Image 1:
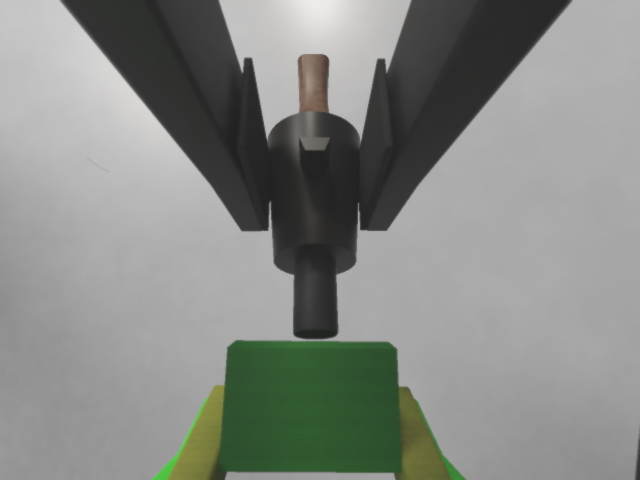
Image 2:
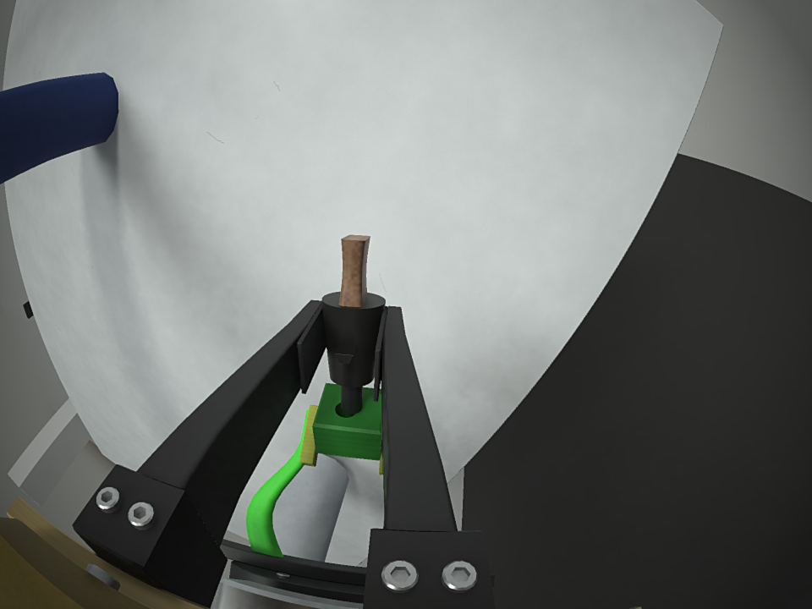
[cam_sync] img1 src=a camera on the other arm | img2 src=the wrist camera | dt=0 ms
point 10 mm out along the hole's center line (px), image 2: [345, 393]
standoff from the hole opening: 1 mm
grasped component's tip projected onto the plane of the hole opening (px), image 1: [315, 341]

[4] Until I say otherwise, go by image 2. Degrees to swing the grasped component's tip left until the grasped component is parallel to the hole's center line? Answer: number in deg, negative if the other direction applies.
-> -0.8
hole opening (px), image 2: [346, 409]
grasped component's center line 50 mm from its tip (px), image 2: [353, 296]
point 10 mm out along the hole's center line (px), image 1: [304, 291]
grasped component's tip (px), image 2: [351, 408]
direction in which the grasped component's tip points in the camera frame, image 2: [-0.08, 0.96, 0.28]
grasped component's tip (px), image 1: [315, 334]
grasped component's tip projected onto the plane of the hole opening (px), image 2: [351, 410]

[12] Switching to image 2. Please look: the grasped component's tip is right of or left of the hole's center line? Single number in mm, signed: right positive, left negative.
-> 2

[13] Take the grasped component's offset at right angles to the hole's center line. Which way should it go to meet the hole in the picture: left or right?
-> Left
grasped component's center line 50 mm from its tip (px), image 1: [314, 142]
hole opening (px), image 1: [303, 341]
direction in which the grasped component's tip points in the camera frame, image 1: [0.01, 0.89, -0.45]

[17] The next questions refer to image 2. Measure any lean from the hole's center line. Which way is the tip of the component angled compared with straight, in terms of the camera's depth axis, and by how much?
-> Toward the camera, 12.0°

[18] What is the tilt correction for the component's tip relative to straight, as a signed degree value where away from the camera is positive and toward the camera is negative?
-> +12.0°
